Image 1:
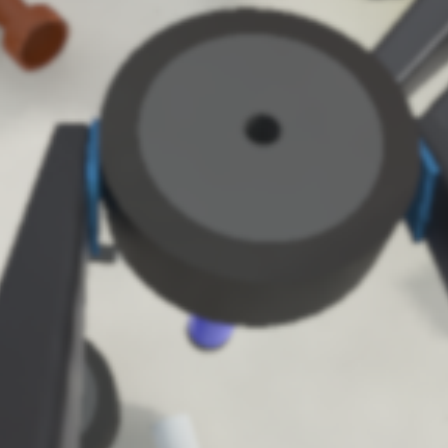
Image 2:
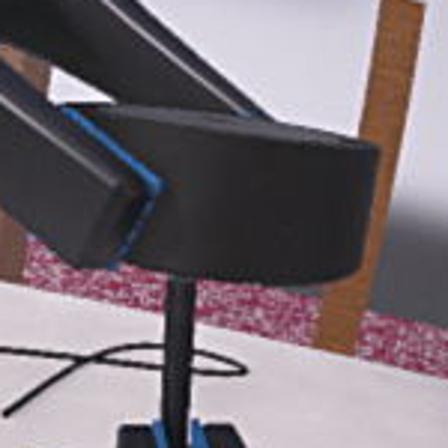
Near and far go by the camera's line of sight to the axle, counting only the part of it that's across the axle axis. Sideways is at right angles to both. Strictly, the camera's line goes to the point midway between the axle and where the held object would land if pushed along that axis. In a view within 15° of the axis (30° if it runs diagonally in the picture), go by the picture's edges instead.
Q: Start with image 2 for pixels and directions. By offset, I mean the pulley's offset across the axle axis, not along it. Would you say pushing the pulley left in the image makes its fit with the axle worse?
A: No
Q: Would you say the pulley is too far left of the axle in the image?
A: No
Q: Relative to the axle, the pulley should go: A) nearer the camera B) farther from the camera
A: B
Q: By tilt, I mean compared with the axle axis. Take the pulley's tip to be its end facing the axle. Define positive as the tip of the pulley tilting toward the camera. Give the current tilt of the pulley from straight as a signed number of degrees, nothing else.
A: -3
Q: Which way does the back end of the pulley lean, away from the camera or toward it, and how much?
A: Toward the camera, 3 degrees.
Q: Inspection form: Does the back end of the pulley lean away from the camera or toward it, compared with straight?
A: The back end leans 3° toward the camera.
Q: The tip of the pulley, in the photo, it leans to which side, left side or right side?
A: left
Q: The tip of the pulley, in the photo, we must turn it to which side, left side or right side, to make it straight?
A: right
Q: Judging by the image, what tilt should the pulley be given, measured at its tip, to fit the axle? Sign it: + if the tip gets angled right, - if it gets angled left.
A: 5°
